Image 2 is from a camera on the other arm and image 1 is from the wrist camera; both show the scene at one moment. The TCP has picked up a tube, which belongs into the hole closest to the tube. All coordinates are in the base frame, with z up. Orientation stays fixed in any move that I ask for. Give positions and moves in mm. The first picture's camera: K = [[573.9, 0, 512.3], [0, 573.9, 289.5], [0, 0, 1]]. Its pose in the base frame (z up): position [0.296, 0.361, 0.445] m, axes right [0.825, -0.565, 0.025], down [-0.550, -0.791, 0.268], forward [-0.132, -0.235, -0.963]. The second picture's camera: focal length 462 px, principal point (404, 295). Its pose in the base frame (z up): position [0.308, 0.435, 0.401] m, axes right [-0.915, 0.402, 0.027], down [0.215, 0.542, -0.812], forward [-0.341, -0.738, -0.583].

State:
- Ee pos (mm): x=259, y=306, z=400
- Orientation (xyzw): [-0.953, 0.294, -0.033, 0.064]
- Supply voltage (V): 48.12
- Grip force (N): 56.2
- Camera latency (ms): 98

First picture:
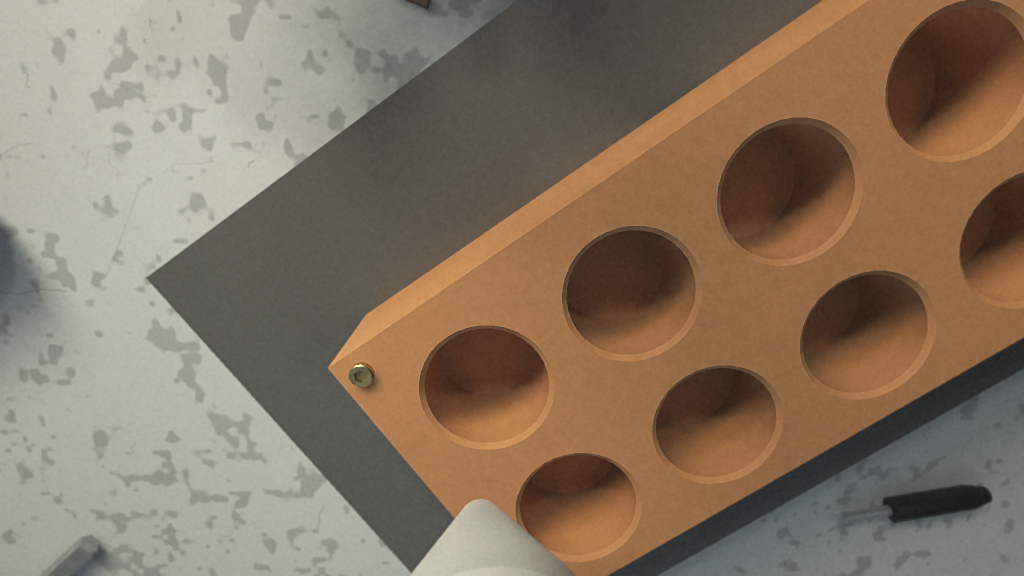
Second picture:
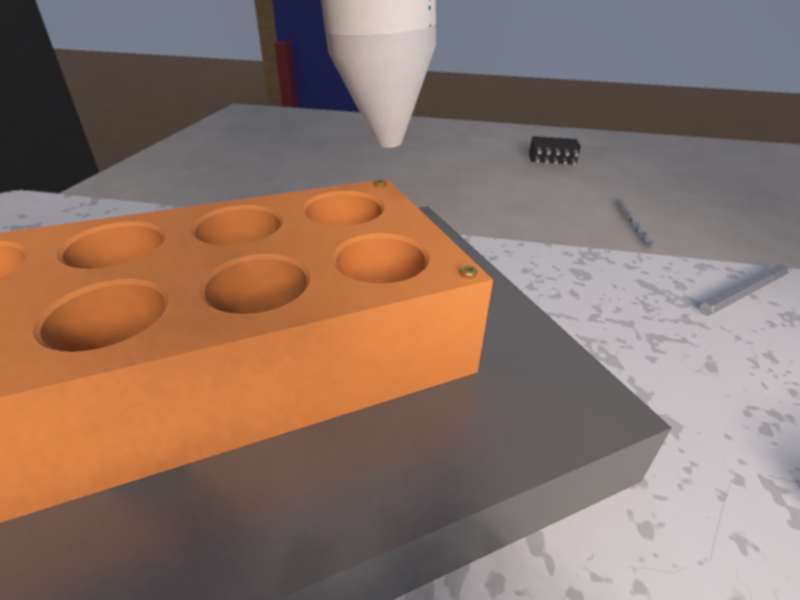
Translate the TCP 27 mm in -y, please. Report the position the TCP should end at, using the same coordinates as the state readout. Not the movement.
x=259, y=279, z=400
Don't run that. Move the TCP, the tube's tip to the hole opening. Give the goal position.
x=264, y=313, z=366
